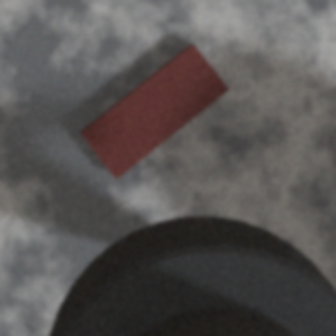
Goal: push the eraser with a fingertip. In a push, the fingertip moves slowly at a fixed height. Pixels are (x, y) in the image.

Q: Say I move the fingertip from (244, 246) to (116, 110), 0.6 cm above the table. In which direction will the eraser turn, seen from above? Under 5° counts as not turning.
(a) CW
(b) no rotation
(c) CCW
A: a
